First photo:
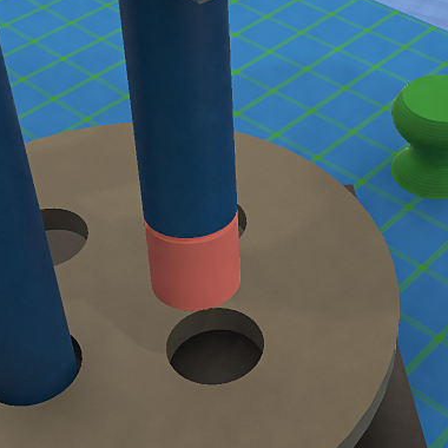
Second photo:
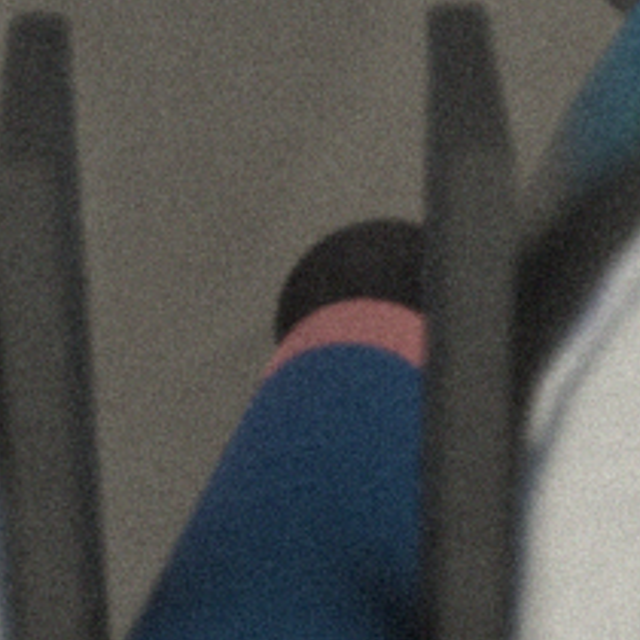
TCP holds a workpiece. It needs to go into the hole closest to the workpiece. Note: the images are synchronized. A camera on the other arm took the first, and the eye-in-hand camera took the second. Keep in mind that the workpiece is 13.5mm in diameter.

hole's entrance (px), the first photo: (215, 344)
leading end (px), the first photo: (196, 285)
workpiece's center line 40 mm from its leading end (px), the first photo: (177, 49)
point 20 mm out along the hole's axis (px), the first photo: (207, 256)
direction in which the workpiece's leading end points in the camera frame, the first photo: [0.00, 0.83, 0.56]
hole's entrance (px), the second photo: (385, 329)
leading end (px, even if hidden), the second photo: (367, 398)
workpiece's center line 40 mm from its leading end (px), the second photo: (310, 562)
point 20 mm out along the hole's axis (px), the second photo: (394, 396)
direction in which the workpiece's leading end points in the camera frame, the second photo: [0.10, -0.30, 0.95]
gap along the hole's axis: 12.8 mm
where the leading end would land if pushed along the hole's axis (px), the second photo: (362, 355)
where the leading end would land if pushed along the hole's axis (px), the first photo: (202, 339)
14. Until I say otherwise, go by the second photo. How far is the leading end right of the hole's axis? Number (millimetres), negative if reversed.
-1.6
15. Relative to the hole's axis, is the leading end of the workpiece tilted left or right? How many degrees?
right, 6°
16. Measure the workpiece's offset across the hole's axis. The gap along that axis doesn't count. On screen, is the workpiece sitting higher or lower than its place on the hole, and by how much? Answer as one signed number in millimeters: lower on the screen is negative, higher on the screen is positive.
-1.9 mm
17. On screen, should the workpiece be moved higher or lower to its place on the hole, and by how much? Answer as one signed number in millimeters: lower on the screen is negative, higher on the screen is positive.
+1.9 mm
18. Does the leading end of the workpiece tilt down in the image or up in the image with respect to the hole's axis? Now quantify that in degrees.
down, 1°
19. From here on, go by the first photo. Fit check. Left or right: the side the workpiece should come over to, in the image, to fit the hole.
Right
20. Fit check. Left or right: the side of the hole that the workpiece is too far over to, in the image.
Left
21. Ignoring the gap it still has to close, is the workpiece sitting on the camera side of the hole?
No
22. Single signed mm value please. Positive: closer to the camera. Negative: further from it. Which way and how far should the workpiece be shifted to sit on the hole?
1.4
